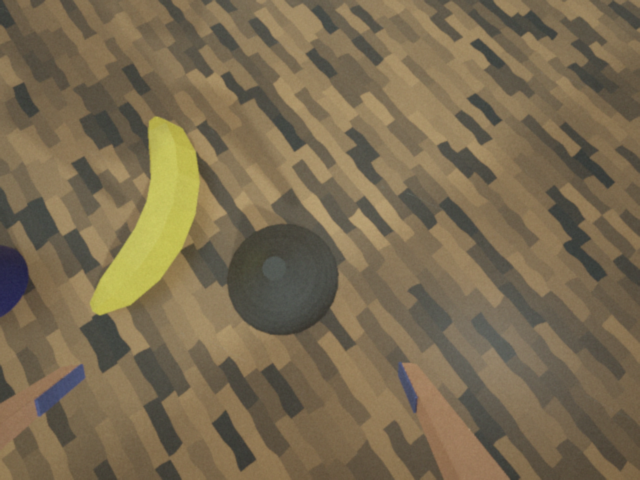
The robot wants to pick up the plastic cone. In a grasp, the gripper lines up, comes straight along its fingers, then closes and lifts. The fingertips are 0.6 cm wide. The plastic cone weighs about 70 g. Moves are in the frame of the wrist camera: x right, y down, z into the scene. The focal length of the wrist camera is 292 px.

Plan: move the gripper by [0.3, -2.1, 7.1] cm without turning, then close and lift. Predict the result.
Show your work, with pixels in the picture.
Open fingertips: [186, 280] and [370, 280]
Their height above the table: 2.5 cm
Way in: clear.
The fingers overlap it by 1.6 cm from their tips.
They meet a corner or a slope.
That's too steep for friction to hold.
Answer: It slips out of the fingers as they lift.
